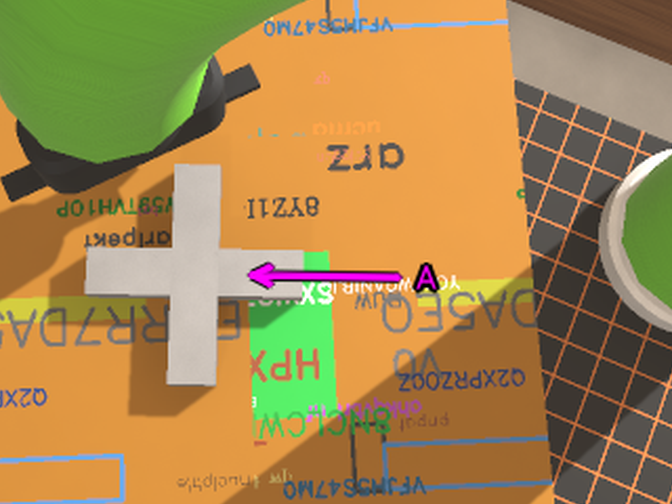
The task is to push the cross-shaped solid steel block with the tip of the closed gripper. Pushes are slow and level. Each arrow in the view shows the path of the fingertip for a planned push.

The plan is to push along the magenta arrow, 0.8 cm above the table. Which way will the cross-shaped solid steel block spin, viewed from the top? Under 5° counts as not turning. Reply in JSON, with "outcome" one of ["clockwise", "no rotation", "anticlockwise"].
{"outcome": "no rotation"}
